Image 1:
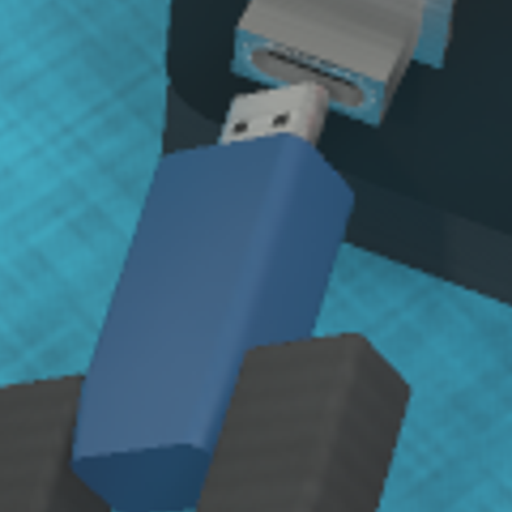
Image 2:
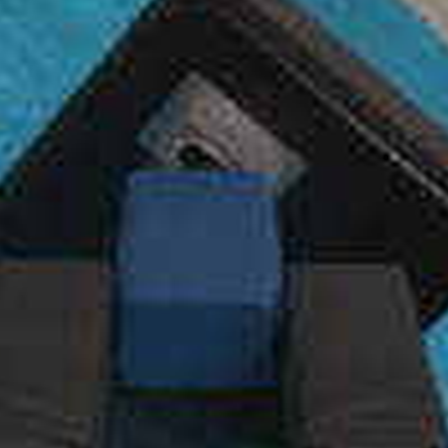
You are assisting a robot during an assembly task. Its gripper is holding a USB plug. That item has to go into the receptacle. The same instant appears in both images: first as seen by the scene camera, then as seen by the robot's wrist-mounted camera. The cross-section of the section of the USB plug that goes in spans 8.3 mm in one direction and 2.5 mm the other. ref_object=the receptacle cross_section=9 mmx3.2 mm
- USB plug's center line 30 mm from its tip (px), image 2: x=197, y=326
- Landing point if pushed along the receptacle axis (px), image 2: x=201, y=173
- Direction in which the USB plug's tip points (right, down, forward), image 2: [0.00, -0.33, 0.95]
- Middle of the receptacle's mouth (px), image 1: x=308, y=77
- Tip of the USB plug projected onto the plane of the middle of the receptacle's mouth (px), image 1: x=293, y=75
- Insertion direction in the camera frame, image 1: [0.40, -0.74, 0.54]

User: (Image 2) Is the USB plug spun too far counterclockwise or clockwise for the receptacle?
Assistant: Counterclockwise

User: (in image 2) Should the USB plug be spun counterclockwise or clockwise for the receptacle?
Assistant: Clockwise
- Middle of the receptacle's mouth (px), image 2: x=213, y=176
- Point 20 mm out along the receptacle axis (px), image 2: x=190, y=248
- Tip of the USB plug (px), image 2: x=199, y=179

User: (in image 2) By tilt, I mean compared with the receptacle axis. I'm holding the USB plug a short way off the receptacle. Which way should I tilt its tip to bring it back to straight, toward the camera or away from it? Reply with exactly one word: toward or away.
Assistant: away

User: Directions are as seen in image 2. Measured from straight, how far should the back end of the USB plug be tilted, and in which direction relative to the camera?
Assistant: 2.4°, toward the camera
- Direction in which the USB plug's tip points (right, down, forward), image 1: [0.28, -0.77, 0.57]
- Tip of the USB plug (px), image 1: x=282, y=97

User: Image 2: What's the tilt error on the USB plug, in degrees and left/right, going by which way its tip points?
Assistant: 6.8° left

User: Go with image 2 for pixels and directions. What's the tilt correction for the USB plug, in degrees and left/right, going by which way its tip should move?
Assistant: 6.8° right
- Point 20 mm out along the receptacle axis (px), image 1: x=201, y=293
